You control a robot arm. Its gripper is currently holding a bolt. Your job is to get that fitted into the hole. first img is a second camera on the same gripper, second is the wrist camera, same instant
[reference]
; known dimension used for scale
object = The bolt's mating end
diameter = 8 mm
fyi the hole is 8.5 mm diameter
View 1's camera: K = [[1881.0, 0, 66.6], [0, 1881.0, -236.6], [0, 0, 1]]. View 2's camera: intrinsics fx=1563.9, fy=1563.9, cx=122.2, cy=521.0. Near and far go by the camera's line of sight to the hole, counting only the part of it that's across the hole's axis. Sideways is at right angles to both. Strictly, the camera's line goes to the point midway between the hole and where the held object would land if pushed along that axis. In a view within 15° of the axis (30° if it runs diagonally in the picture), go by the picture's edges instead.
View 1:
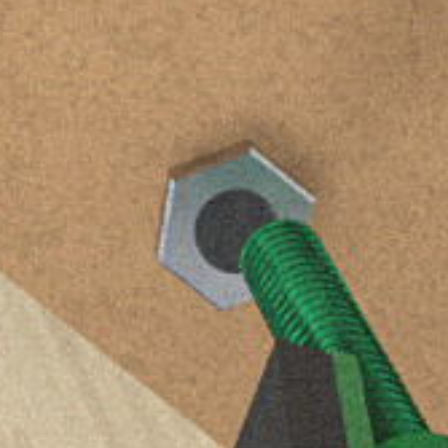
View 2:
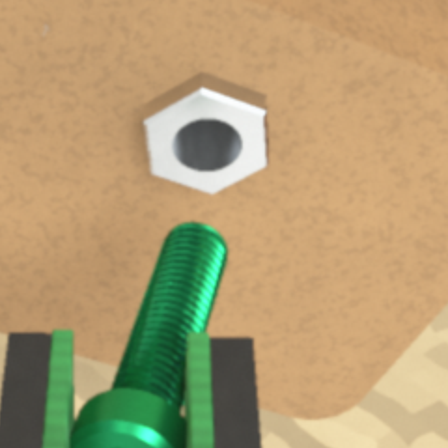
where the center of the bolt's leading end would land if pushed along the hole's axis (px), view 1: (257, 208)
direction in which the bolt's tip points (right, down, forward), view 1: [-0.18, -0.29, 0.94]
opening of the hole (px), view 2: (207, 145)

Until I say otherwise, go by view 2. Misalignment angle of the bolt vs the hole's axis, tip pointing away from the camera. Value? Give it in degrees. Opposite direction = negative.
12

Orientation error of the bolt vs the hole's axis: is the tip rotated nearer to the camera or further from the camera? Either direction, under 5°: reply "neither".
further
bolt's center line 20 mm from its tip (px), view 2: (161, 352)
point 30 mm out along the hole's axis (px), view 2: (210, 334)
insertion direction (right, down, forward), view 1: [-0.04, -0.06, 1.00]
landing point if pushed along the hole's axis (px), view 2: (195, 162)
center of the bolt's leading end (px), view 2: (196, 248)
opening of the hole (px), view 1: (237, 231)
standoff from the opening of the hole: 14 mm

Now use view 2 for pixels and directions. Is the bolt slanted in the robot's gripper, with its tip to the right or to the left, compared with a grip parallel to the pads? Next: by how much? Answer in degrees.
12° right
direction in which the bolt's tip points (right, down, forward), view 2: [0.22, -0.68, 0.70]

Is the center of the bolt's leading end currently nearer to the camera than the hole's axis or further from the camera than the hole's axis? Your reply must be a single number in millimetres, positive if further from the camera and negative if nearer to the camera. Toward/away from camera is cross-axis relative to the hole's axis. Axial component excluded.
3

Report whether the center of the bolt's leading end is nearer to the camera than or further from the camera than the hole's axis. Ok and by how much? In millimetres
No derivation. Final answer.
3 mm further

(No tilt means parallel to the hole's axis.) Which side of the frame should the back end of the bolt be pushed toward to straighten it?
Right
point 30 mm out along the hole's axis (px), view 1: (284, 343)
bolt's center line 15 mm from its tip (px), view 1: (331, 352)
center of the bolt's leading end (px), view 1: (280, 255)
